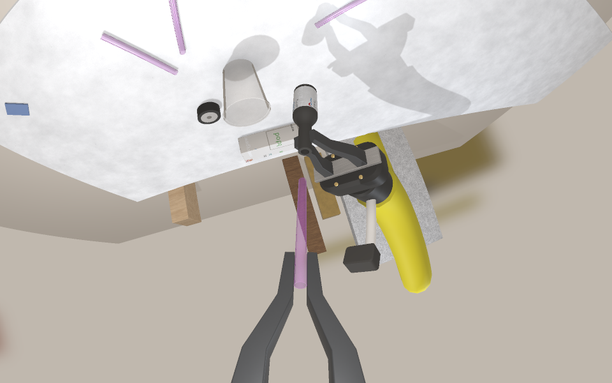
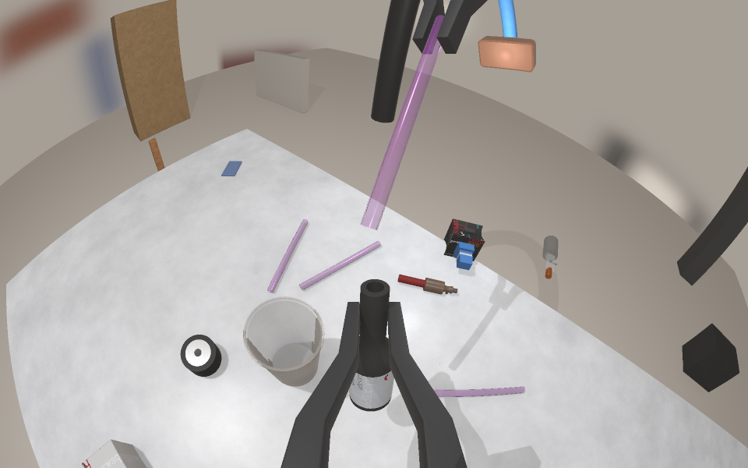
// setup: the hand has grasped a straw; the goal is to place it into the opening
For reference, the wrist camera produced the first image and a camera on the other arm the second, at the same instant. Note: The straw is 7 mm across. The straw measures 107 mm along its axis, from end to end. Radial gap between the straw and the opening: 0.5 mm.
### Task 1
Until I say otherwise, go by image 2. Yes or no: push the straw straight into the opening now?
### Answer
No. Swing the straw's back end 17° left and 25° to the near side, pivoting on its tip. Move the straw 3.5 mm right and 1.3 mm to the far side. Then slide it straight in.
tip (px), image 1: [302, 180]
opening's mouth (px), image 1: [304, 151]
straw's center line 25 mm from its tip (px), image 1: [302, 197]
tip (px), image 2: [368, 227]
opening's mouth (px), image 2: [375, 286]
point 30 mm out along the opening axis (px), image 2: [377, 224]
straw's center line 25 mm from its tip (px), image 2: [389, 167]
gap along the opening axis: 29.1 mm
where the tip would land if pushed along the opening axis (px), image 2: [367, 288]
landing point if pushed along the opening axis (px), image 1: [302, 153]
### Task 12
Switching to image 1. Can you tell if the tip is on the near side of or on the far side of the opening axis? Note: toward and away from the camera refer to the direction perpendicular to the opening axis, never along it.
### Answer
far side
